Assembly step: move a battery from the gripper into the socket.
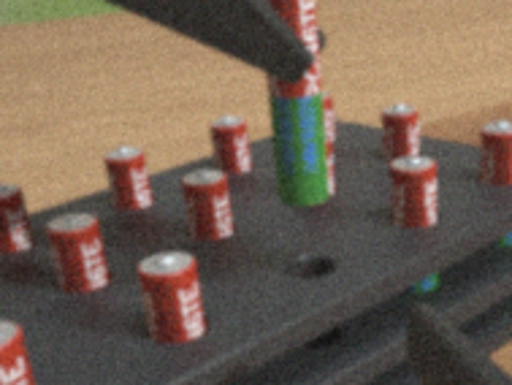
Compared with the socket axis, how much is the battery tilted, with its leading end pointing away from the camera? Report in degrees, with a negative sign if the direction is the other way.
0
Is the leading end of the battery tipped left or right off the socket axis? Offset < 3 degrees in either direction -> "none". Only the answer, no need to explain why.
none
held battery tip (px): (304, 198)
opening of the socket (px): (309, 266)
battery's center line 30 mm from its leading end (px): (291, 49)
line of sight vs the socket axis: 66 degrees
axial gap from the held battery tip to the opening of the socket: 15 mm
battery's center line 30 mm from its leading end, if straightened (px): (291, 49)
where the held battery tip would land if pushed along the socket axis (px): (310, 265)
